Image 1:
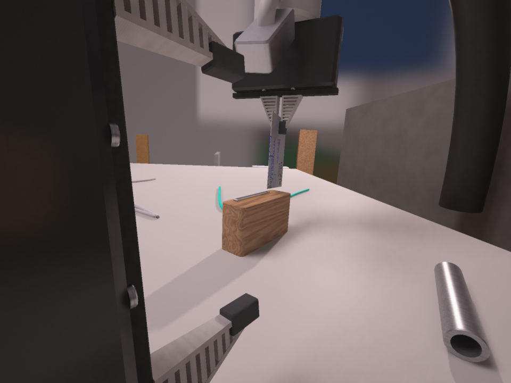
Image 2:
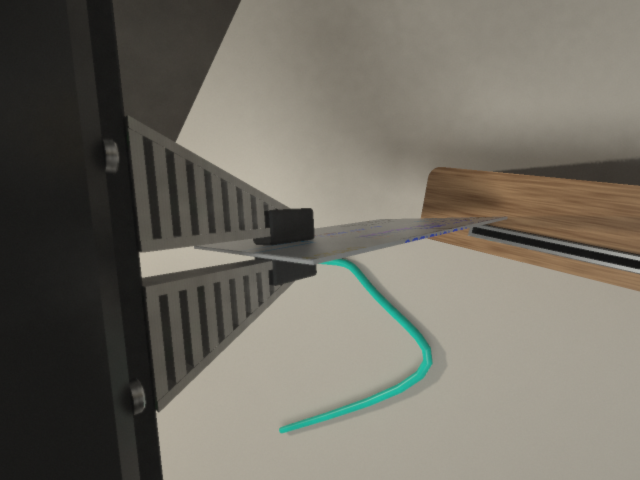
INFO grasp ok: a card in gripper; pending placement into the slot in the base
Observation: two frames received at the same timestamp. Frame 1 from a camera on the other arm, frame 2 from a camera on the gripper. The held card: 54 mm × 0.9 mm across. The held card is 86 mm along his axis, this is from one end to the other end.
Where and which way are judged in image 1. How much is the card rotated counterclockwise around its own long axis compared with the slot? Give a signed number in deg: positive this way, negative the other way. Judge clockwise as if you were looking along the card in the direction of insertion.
13
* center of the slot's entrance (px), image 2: (560, 248)
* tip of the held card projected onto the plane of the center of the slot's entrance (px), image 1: (274, 189)
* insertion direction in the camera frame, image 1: [-0.05, 0.98, 0.21]
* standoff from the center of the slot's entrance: 3 mm
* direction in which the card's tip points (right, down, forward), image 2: [0.75, -0.13, 0.65]
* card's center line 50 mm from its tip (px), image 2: (346, 234)
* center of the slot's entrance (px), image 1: (253, 194)
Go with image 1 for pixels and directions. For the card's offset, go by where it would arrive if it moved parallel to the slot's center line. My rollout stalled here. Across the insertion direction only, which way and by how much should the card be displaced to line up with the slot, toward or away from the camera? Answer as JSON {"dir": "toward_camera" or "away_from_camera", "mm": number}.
{"dir": "toward_camera", "mm": 34}
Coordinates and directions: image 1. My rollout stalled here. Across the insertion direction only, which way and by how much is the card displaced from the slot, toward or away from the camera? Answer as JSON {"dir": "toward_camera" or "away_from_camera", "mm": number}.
{"dir": "away_from_camera", "mm": 34}
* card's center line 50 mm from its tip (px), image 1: (277, 147)
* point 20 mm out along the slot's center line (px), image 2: (549, 257)
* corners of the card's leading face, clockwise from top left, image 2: (382, 219), (503, 216), (503, 219), (382, 221)
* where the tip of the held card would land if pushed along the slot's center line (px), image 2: (437, 218)
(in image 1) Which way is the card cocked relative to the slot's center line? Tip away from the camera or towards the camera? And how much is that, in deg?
towards, 6°
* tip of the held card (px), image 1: (274, 187)
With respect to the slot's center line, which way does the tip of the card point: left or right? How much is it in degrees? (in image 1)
0°
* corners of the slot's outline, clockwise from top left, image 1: (235, 198), (266, 191), (268, 191), (237, 199)
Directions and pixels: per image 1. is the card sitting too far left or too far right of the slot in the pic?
too far right
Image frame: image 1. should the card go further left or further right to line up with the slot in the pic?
further left
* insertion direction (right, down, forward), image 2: [0.68, -0.10, 0.72]
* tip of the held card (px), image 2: (434, 219)
